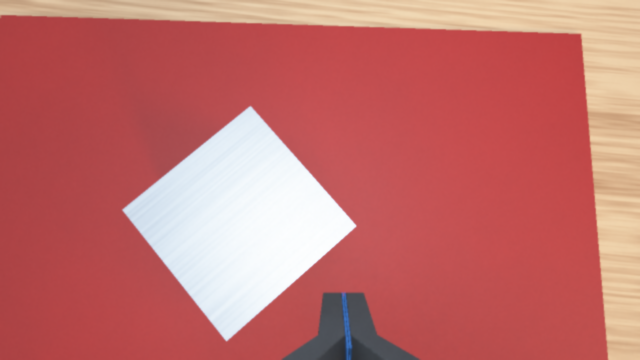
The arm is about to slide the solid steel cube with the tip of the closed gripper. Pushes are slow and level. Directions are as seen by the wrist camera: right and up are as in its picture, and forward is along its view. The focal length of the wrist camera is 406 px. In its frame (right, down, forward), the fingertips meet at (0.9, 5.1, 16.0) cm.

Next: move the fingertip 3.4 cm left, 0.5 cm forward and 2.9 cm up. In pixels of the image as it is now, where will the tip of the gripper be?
(259, 235)

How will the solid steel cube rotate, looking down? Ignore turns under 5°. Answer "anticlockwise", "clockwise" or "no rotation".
no rotation
